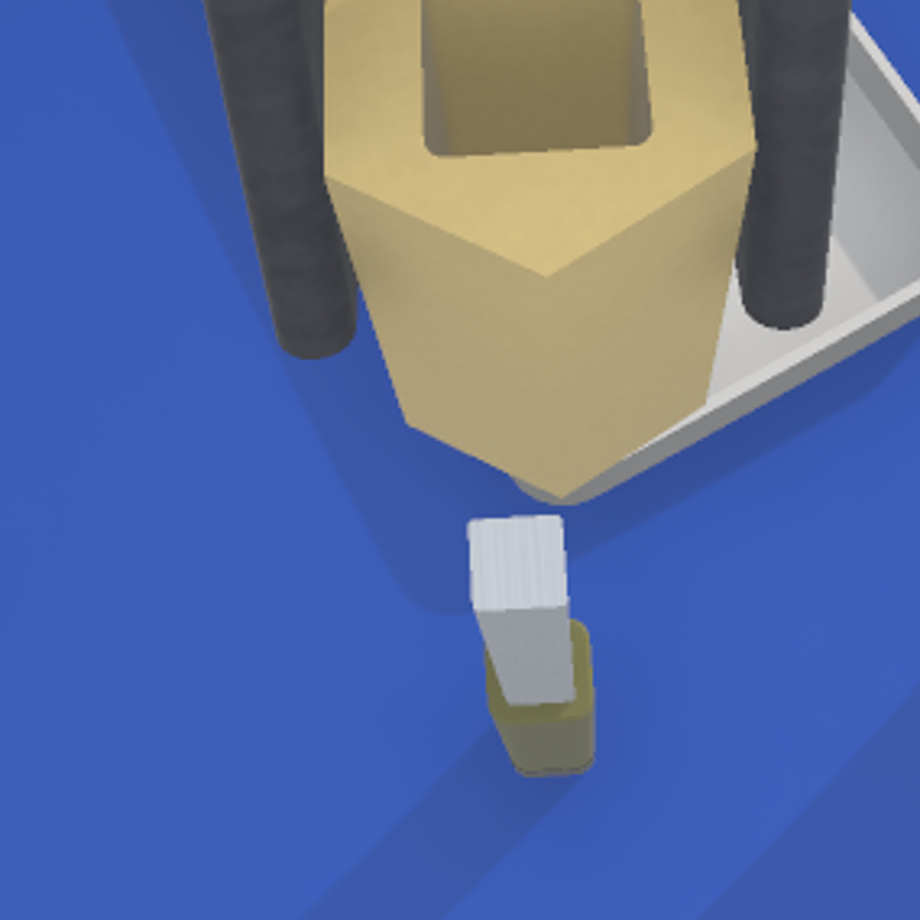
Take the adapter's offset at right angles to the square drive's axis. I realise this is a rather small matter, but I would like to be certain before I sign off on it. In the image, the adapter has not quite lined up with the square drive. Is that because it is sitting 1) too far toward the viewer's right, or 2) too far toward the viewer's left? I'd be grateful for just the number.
1
